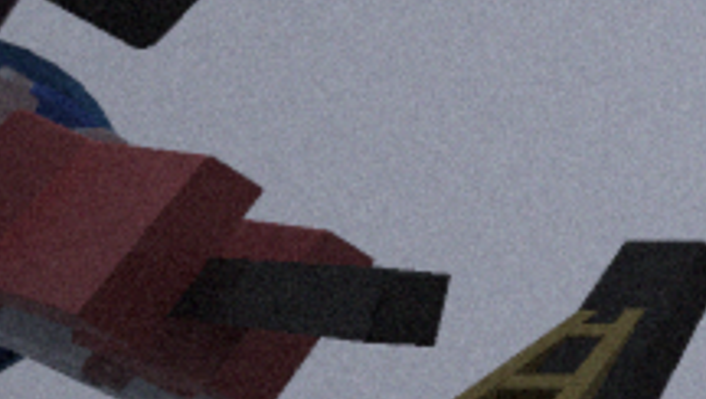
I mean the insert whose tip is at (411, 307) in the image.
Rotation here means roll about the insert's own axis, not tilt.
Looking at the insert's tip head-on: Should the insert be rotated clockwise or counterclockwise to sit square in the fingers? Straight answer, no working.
Clockwise
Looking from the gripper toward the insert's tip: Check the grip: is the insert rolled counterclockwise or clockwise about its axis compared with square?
Clockwise
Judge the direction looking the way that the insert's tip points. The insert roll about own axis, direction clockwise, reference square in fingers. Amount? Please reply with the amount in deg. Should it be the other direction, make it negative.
24
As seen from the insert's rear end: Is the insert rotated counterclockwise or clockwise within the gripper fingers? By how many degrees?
Clockwise, 24°
